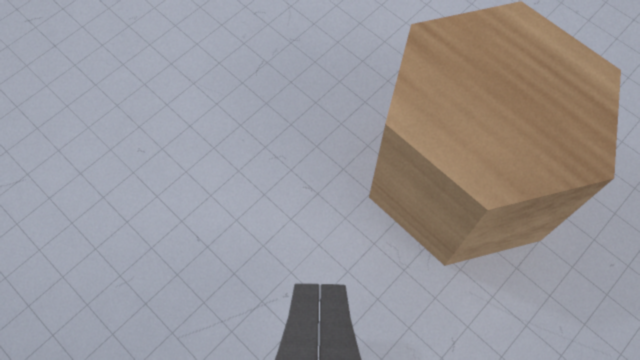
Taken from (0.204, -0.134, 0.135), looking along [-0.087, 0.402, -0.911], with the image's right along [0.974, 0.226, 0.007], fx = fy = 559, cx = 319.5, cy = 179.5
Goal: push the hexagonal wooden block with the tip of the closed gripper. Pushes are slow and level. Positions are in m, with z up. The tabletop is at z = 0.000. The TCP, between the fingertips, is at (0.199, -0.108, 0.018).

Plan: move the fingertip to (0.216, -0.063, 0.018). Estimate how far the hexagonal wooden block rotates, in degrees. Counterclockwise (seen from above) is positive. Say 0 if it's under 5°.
-20

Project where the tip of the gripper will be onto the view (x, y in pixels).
(431, 130)

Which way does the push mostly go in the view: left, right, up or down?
up

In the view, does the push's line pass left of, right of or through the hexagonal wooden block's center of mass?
Left of it

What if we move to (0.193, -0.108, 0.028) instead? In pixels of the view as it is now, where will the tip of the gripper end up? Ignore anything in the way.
(289, 277)

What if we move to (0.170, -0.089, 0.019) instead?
(215, 185)
